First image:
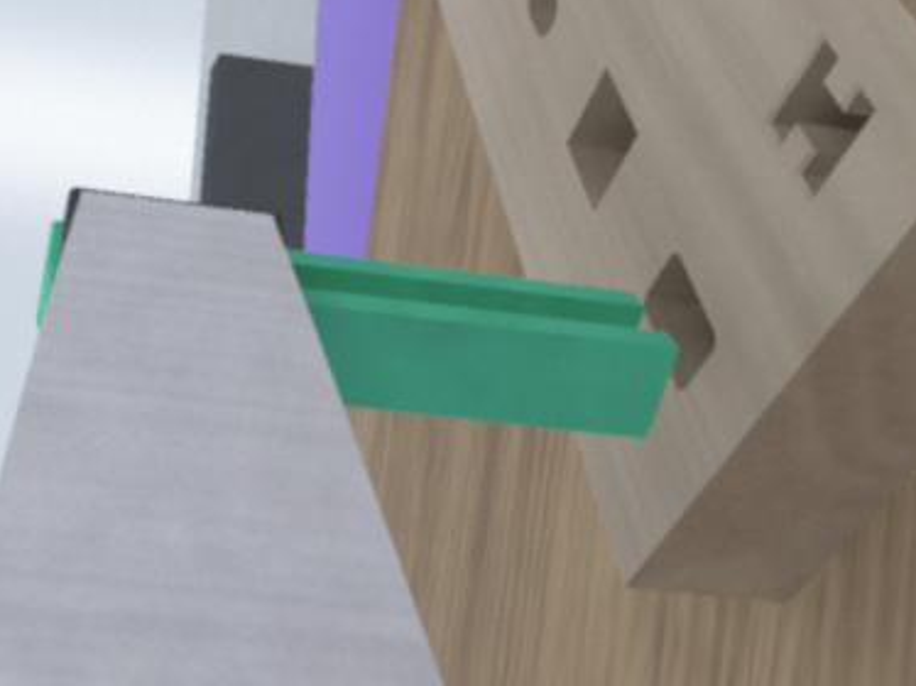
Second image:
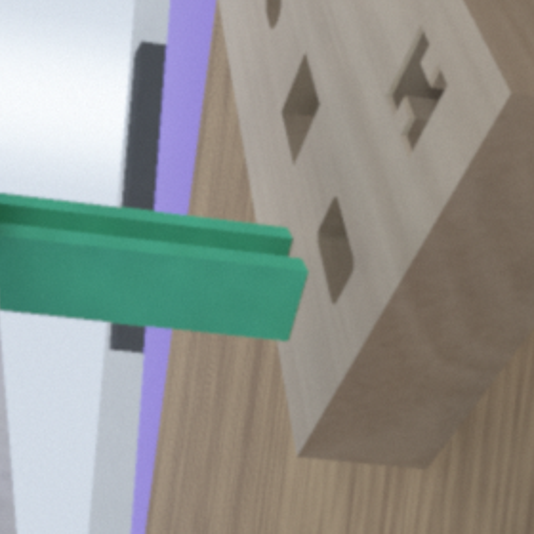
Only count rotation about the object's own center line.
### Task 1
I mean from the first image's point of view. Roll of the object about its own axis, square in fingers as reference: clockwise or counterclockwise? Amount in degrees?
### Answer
18° counterclockwise
